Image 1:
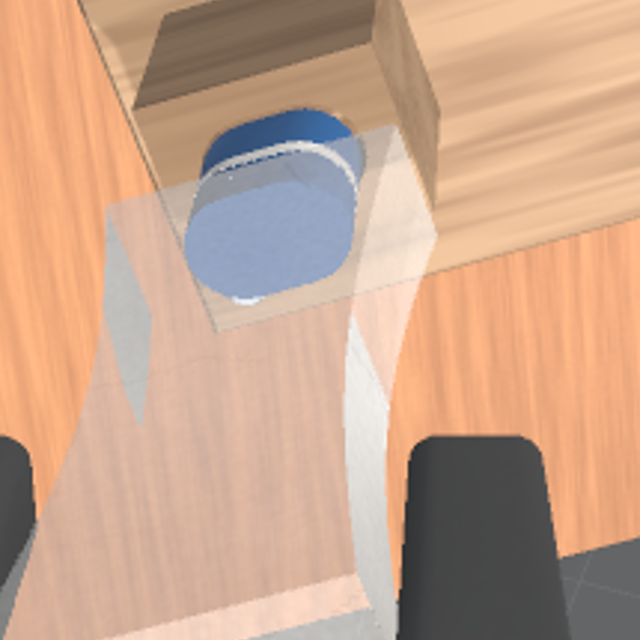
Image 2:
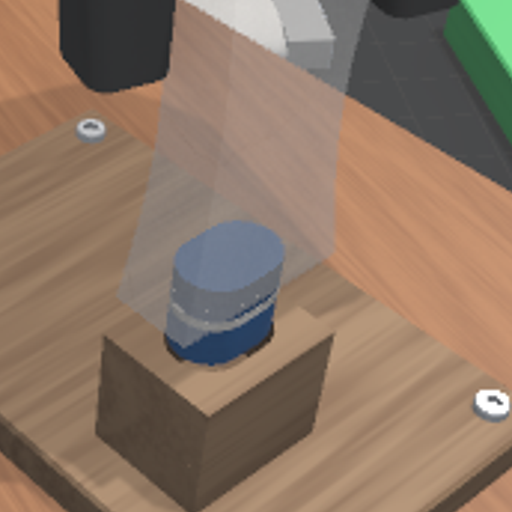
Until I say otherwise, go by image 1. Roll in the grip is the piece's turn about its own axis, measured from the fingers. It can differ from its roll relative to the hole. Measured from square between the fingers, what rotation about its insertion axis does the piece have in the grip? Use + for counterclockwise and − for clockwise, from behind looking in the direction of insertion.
17°
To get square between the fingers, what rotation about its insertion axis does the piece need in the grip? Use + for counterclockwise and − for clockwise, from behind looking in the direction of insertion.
-17°
